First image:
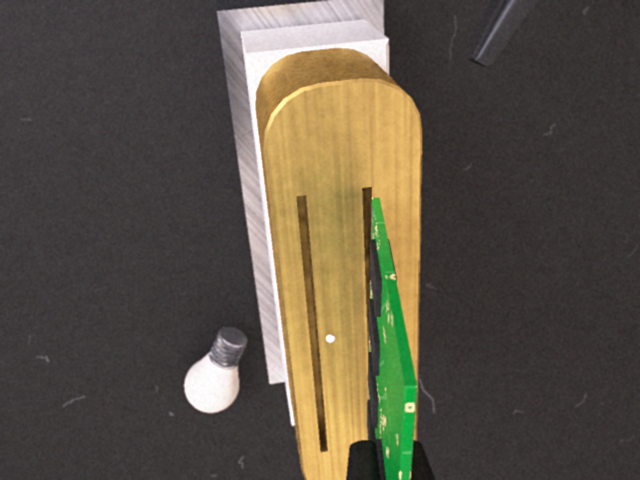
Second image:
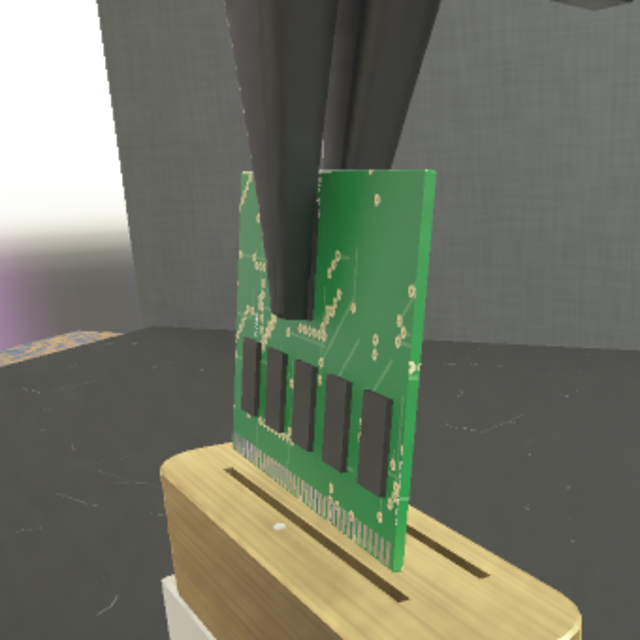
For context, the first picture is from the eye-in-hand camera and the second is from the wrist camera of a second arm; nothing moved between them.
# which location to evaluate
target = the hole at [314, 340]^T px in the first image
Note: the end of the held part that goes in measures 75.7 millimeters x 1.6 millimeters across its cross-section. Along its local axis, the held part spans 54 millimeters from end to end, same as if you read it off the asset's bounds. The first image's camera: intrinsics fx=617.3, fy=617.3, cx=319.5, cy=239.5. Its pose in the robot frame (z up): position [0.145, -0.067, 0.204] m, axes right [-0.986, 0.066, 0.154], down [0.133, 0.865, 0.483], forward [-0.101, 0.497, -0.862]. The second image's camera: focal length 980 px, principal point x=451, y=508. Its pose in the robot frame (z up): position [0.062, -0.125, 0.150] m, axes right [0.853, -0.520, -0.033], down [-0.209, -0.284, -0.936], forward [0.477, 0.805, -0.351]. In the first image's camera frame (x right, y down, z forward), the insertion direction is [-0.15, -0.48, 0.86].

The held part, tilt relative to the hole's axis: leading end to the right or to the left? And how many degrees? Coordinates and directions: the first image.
right, 9°
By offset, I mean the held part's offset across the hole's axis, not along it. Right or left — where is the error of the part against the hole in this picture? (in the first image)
Right
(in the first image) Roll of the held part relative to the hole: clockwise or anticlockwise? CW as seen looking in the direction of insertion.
clockwise
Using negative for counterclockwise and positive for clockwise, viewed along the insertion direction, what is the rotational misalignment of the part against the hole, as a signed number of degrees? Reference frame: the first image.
+2°
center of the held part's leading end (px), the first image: x=372, y=342
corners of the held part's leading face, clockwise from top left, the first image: x=371, y=204, x=379, y=204, x=373, y=450, x=366, y=450
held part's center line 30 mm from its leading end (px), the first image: x=384, y=443
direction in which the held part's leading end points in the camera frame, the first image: [-0.01, -0.50, 0.86]
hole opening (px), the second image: x=371, y=506
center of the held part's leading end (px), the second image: x=302, y=499
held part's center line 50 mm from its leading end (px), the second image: x=318, y=199
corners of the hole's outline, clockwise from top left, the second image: x=287, y=458, x=296, y=456, x=487, y=573, x=475, y=576
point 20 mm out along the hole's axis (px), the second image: x=363, y=399
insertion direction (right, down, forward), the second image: [0.03, 0.94, 0.35]
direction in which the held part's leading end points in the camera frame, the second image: [-0.09, 0.96, 0.27]
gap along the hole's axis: 4.2 mm
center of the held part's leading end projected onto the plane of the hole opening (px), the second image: x=304, y=521
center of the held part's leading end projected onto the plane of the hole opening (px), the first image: x=368, y=331
